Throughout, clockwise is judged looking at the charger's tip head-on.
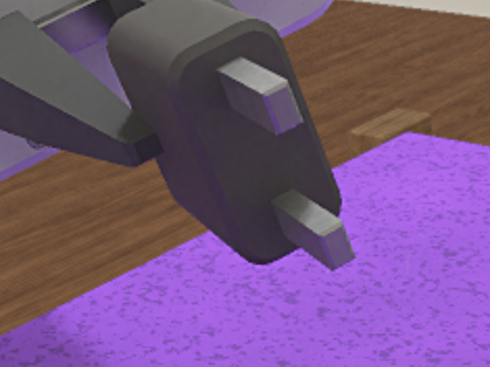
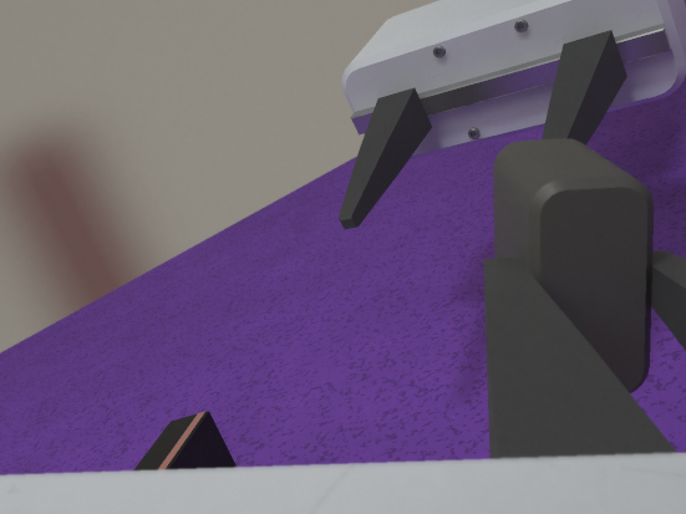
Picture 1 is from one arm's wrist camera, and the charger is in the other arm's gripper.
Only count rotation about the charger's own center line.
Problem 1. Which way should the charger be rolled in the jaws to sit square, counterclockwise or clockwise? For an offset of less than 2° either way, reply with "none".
none
